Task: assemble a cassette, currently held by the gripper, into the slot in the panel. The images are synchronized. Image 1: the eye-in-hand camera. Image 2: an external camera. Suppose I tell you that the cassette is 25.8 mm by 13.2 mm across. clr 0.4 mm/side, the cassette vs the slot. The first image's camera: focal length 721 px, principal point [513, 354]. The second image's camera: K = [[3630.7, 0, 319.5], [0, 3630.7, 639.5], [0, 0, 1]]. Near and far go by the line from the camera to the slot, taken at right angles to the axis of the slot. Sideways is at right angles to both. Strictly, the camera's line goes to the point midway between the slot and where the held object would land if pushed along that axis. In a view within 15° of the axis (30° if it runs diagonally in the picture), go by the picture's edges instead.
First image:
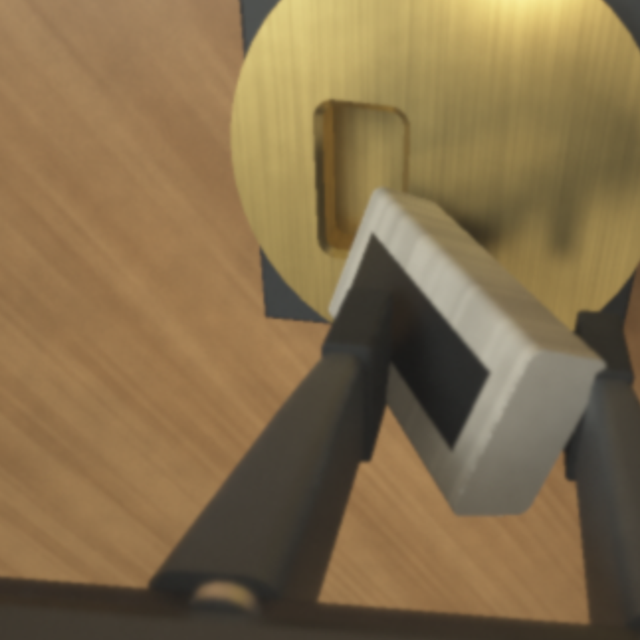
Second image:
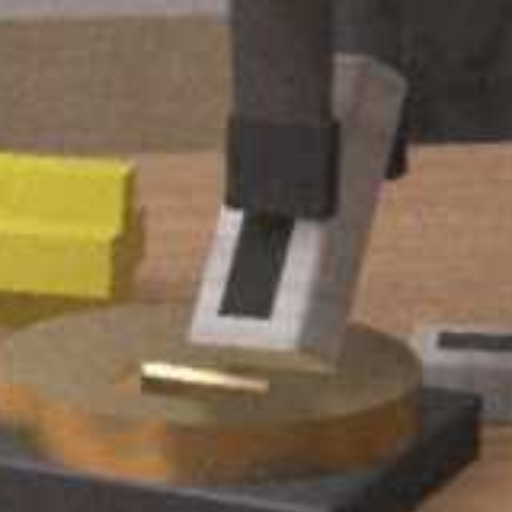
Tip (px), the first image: [383, 259]
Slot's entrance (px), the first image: [362, 186]
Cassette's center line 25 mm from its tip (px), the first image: [439, 329]
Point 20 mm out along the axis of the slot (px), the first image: [337, 228]
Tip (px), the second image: [260, 357]
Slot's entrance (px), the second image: [189, 384]
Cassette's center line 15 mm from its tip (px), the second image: [281, 275]
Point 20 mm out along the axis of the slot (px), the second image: [191, 273]
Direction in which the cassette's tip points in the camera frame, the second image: [-0.24, 0.96, -0.11]
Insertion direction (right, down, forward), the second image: [-0.03, 0.93, 0.35]
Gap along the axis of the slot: 5 mm
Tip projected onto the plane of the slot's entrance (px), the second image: [259, 386]
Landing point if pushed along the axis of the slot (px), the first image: [388, 248]
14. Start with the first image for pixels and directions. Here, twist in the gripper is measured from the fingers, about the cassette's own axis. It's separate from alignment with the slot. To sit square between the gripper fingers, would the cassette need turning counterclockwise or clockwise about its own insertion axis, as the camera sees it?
Counterclockwise
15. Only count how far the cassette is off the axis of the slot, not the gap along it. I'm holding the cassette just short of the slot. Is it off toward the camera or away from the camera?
It's off away from the camera.
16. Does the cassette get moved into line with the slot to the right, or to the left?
left
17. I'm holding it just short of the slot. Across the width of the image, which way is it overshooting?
To the right.
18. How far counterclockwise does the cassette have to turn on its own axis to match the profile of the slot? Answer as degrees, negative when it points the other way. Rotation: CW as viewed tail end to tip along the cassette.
21
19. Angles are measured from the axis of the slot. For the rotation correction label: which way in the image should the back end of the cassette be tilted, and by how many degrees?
Left, 28°
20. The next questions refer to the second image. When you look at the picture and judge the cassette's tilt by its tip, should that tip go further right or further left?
The tip should go further right.
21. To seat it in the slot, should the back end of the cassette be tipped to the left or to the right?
left
